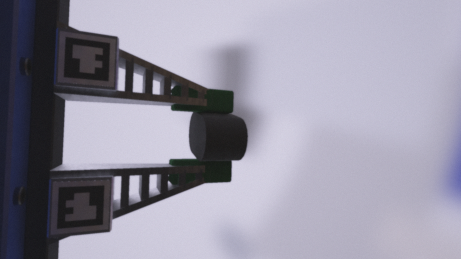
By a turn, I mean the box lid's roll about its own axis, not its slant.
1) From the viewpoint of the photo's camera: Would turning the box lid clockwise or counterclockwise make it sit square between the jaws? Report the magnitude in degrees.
Counterclockwise, 13 degrees
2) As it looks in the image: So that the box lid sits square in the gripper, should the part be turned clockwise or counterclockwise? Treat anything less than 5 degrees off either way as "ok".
Counterclockwise
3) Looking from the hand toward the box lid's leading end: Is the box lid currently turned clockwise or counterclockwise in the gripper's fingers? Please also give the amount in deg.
Clockwise, 13 degrees
